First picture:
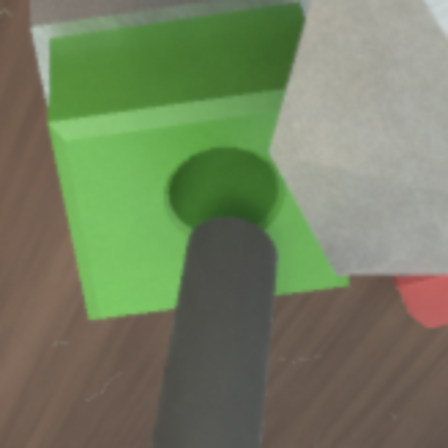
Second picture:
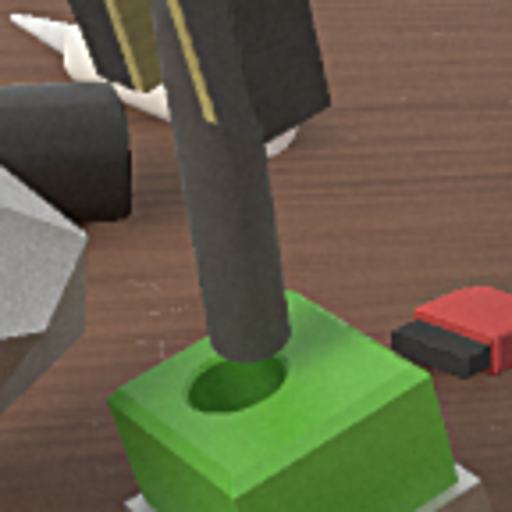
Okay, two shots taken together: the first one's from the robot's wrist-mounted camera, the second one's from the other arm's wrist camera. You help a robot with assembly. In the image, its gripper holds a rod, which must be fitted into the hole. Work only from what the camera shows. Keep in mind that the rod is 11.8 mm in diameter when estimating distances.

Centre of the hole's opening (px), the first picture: (224, 196)
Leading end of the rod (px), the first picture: (232, 252)
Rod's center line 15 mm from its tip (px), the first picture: (219, 347)
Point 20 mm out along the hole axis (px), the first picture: (245, 311)
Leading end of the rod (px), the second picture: (250, 334)
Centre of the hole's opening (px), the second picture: (235, 379)
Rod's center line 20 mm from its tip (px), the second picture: (233, 229)
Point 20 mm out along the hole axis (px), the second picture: (197, 265)
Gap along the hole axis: 5.7 mm
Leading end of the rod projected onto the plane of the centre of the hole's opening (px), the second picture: (260, 365)
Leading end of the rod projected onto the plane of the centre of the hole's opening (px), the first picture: (226, 221)

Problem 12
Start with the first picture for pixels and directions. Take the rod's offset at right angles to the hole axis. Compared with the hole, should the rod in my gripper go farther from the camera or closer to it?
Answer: It should go closer to the camera.

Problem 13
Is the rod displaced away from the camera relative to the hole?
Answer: Yes

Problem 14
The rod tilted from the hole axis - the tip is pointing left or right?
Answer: Right

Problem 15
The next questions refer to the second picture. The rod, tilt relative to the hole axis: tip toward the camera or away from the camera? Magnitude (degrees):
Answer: 12° away
